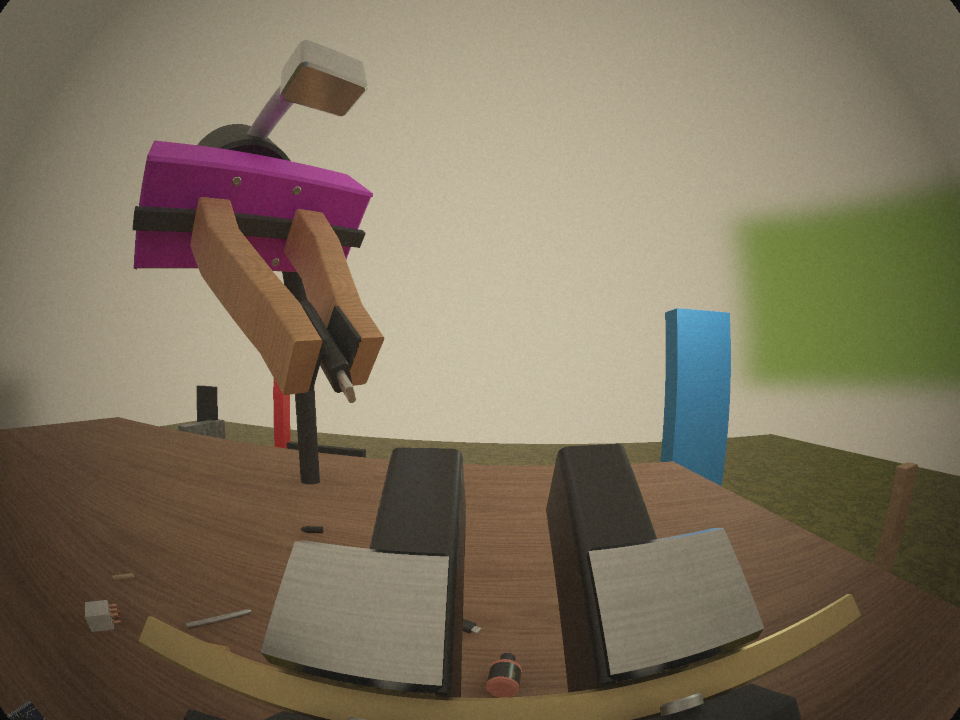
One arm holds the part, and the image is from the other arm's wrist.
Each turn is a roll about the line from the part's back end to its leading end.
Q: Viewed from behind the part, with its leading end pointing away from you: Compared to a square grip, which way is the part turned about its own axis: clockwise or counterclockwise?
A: clockwise
